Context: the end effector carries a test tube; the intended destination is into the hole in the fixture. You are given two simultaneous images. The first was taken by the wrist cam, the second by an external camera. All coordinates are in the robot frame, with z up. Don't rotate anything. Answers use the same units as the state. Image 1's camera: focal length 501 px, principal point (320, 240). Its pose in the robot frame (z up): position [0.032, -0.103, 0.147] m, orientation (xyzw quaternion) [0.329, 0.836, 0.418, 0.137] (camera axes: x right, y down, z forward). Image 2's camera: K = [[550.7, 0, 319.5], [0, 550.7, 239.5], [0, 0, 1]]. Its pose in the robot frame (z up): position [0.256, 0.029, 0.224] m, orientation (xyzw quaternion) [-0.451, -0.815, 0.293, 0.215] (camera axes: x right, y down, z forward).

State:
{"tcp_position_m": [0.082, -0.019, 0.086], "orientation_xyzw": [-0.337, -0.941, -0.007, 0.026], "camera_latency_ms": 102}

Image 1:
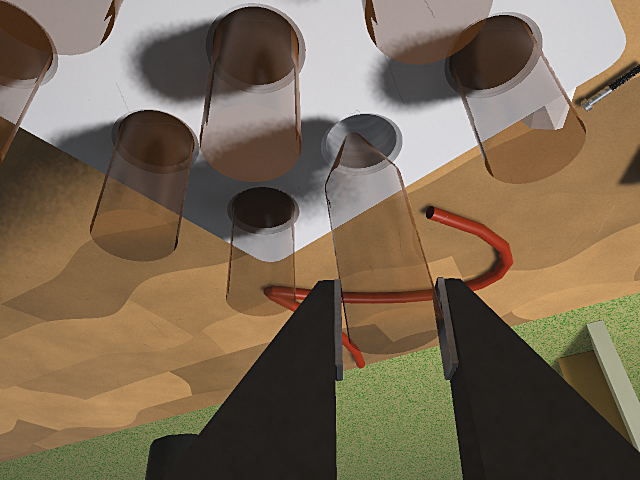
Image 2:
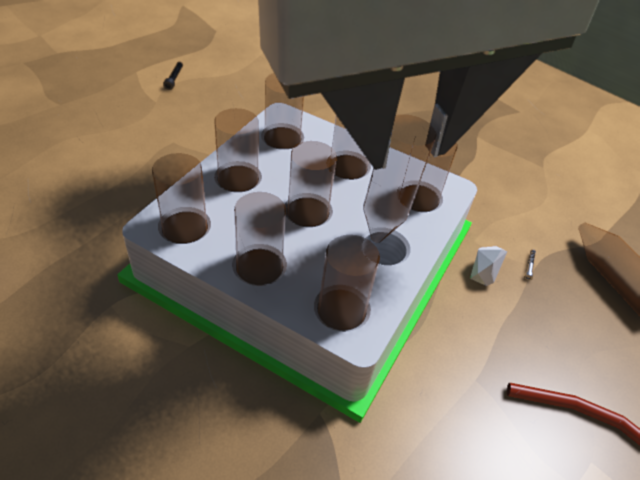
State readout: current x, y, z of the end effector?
[0.082, -0.019, 0.086]
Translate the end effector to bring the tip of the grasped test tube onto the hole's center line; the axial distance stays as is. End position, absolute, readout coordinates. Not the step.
[0.082, -0.014, 0.086]
